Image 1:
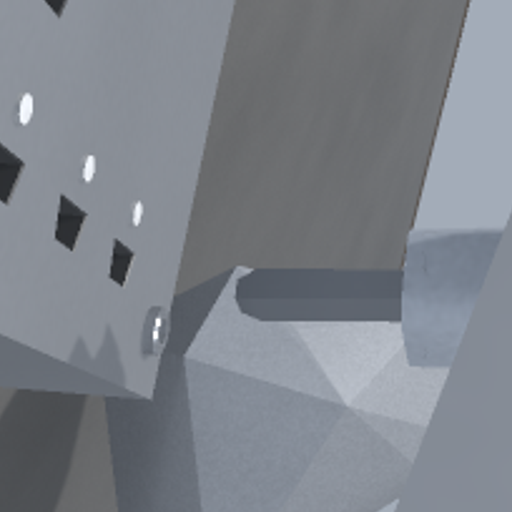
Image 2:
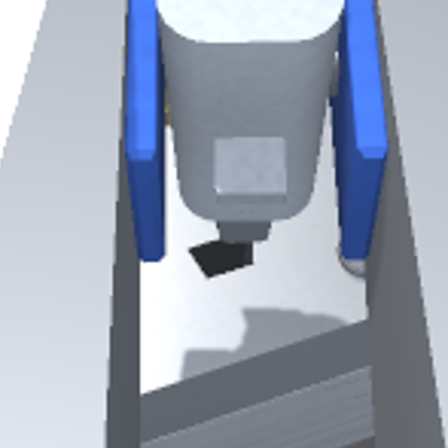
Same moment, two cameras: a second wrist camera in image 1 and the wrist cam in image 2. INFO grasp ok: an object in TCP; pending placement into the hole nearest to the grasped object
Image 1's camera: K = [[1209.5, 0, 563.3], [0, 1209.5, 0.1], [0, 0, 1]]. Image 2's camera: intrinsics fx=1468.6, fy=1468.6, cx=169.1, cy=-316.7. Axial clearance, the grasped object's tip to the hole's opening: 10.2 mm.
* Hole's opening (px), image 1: (121, 264)
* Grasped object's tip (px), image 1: (239, 297)
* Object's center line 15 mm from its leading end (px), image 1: (419, 297)
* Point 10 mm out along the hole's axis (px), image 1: (240, 275)
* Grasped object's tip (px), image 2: (243, 234)
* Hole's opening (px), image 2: (224, 254)
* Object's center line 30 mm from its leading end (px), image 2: (247, 64)
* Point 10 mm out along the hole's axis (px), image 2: (232, 216)
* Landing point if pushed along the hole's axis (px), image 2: (234, 272)
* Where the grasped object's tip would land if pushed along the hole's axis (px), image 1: (117, 286)

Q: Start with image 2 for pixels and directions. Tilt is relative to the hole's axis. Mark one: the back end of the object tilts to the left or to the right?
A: left

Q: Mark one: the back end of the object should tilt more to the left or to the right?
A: right

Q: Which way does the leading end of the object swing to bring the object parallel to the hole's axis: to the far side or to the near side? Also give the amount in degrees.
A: Far side, 2°

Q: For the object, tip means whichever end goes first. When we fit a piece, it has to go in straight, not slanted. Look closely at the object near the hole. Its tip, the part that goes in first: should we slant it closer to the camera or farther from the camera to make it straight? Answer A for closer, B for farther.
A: B

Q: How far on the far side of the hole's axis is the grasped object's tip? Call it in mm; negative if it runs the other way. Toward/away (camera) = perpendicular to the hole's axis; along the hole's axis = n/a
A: -1.3

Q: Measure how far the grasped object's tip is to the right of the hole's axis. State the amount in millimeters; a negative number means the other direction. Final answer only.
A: 1.2

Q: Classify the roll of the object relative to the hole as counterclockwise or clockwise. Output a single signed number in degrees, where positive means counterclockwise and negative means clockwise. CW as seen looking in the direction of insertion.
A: -18

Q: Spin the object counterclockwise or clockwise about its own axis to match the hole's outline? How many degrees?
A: Counterclockwise, 18°

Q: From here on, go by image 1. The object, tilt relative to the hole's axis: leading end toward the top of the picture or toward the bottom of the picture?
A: Down
